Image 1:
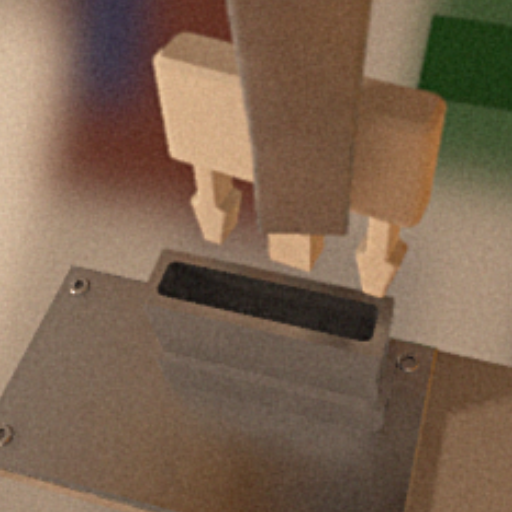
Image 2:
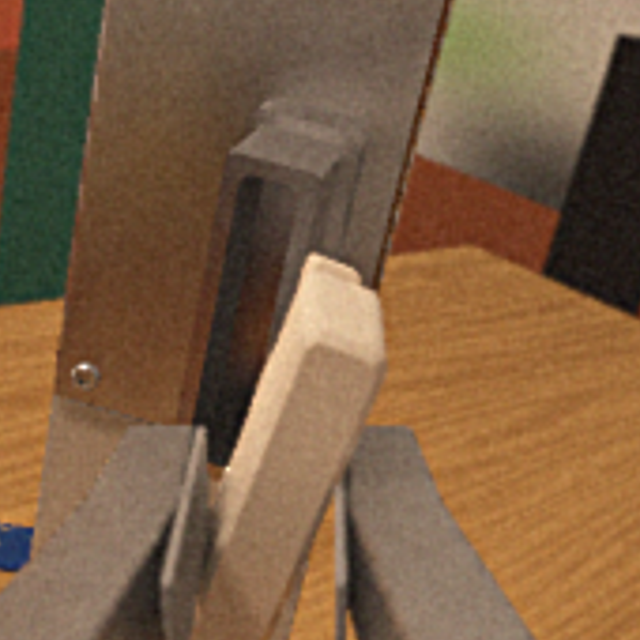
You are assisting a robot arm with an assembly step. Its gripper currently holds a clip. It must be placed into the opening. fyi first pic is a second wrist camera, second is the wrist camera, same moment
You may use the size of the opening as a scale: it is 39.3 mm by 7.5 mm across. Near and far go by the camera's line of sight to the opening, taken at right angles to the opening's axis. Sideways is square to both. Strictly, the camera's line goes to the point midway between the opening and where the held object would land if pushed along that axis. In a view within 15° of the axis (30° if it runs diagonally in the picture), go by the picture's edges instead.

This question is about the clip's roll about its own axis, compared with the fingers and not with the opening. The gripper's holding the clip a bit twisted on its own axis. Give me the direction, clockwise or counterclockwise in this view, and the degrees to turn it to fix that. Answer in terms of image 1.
Counterclockwise, 21°
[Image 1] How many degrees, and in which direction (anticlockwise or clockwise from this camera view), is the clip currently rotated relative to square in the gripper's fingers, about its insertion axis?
21°, clockwise
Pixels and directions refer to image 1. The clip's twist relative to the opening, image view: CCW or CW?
CW
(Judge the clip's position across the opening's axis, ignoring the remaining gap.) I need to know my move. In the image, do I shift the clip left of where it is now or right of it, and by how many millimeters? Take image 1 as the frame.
Left of it, 6.3 mm
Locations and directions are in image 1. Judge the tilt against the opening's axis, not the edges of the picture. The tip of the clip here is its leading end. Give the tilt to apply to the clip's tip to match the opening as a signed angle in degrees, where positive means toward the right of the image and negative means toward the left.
+3°
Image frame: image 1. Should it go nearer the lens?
Yes
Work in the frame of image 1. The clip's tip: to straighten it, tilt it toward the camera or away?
Away, by 8°.
